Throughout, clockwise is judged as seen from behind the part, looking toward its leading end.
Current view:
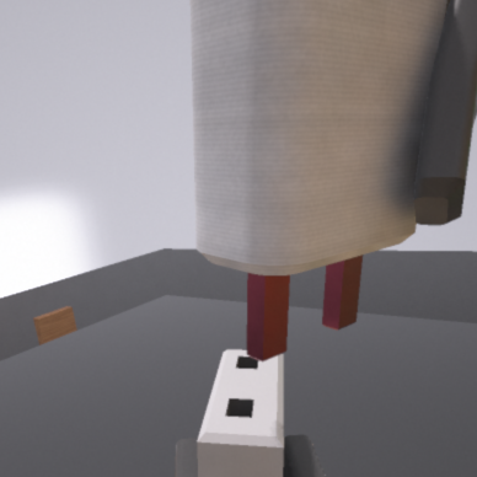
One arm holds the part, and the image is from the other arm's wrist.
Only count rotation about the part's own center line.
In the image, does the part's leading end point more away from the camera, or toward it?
Away
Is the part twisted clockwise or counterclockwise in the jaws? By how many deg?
23 deg clockwise
